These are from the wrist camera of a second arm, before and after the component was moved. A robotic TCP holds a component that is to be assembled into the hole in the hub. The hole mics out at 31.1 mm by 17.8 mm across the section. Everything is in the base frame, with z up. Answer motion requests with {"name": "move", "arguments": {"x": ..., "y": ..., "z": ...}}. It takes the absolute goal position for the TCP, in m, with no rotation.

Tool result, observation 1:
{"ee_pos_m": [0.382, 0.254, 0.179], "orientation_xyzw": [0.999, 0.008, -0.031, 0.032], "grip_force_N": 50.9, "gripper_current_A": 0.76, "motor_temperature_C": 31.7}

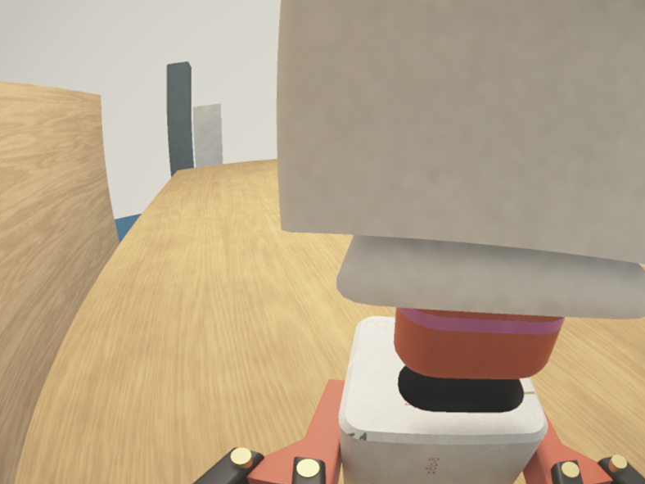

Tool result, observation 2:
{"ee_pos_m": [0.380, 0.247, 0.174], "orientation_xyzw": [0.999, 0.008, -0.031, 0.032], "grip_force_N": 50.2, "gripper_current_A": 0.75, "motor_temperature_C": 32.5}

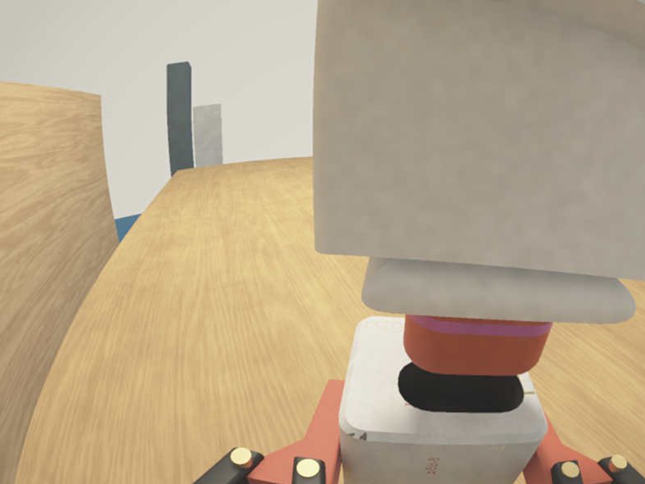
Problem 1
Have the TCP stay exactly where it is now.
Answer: {"name": "move", "arguments": {"x": 0.380, "y": 0.247, "z": 0.174}}
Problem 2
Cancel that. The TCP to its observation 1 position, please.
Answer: {"name": "move", "arguments": {"x": 0.382, "y": 0.254, "z": 0.179}}
